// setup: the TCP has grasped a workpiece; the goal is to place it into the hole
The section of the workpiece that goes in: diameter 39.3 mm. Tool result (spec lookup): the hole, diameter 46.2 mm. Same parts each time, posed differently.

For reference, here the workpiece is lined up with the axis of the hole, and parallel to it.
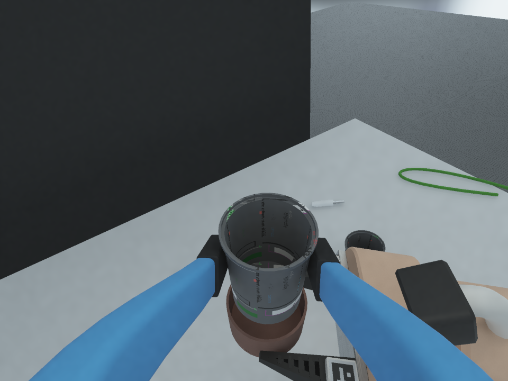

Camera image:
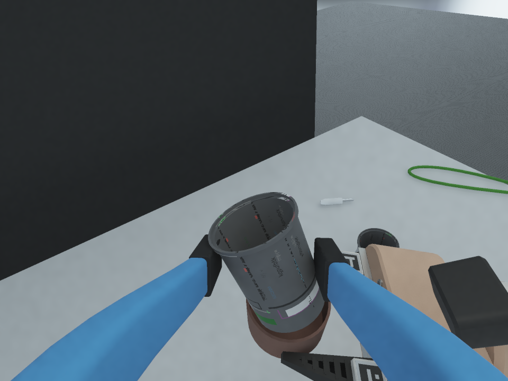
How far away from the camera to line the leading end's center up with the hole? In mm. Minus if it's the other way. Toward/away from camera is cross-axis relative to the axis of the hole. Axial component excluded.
5.2
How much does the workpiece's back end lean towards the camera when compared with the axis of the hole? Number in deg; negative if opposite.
-11
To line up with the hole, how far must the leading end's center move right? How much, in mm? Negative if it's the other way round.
-1.0
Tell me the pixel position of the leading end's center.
(289, 299)
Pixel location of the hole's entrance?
(288, 297)
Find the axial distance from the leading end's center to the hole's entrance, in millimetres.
8.6 mm

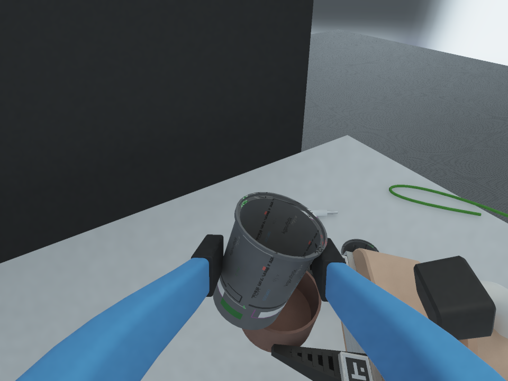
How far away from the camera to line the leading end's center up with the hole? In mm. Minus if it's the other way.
12.2
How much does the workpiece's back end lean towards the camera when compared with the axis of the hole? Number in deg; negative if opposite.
-9
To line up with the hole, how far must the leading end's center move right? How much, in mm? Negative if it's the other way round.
18.9
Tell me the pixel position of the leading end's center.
(247, 296)
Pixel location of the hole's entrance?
(280, 292)
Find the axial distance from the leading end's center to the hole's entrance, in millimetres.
9.2 mm

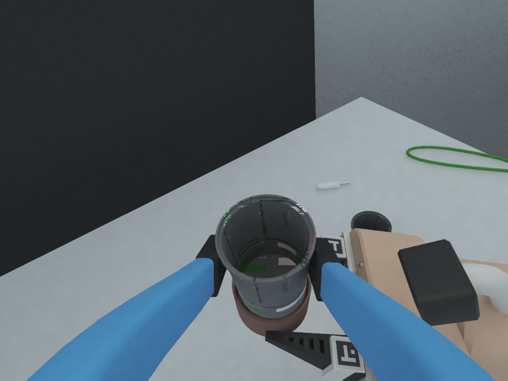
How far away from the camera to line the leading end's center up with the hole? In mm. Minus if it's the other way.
4.9
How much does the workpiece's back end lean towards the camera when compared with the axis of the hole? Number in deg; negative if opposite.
4
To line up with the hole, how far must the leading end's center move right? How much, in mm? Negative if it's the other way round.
-0.5
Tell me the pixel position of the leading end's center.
(272, 283)
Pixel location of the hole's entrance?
(271, 281)
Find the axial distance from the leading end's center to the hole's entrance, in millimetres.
7.3 mm

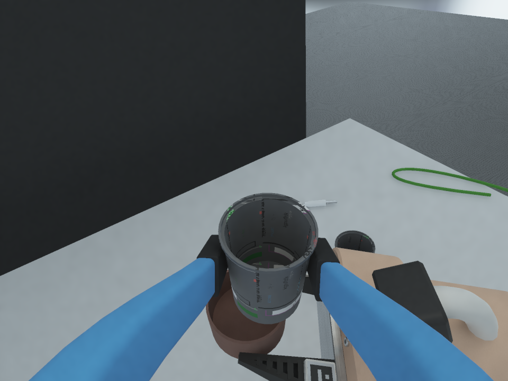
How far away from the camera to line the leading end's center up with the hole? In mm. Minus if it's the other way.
-0.9
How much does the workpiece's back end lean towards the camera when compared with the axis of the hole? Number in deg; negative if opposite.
0
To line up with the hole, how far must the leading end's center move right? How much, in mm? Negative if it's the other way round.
-12.2
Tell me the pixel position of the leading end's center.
(266, 289)
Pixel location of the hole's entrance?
(246, 300)
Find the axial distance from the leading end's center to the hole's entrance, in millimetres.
10.5 mm

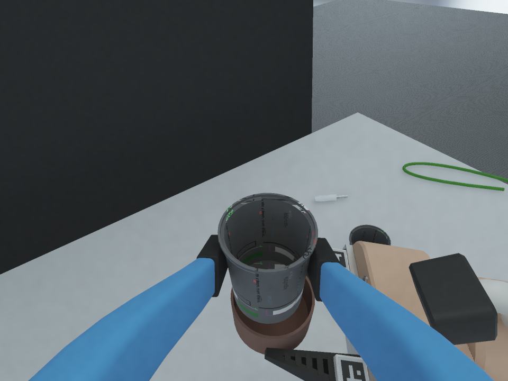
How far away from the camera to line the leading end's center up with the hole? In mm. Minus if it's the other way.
-1.3
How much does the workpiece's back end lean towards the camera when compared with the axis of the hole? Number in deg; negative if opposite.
0
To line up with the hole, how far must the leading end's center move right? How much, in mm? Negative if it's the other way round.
2.9
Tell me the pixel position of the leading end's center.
(267, 289)
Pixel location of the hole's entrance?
(272, 294)
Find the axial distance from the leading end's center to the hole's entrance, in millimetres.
3.6 mm

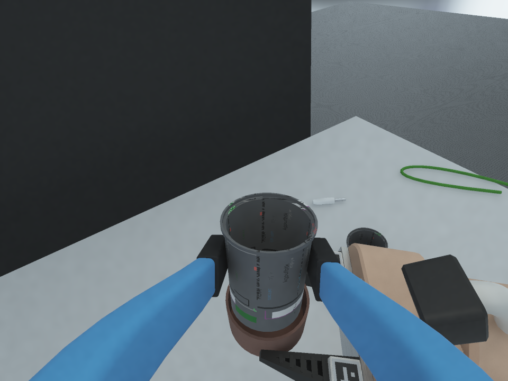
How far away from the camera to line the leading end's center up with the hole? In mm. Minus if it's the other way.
4.6
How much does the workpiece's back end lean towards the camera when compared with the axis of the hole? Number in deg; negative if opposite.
-11
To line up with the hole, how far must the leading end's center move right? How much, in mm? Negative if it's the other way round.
0.7
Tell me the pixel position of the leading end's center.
(266, 298)
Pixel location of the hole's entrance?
(267, 296)
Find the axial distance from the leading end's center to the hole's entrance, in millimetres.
6.3 mm

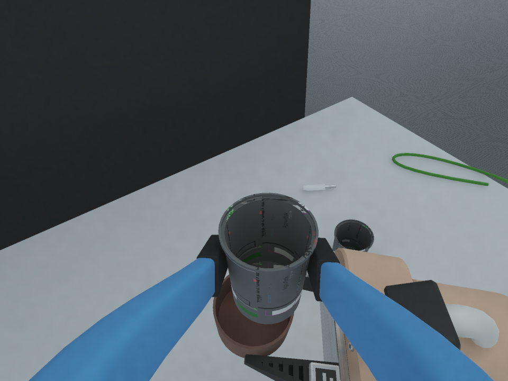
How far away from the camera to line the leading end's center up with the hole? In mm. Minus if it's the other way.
-4.6
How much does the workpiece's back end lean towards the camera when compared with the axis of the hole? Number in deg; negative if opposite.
-6
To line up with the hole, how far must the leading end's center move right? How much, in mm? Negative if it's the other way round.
-6.9
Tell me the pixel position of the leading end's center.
(266, 289)
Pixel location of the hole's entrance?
(253, 303)
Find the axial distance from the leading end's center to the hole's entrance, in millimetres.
12.7 mm
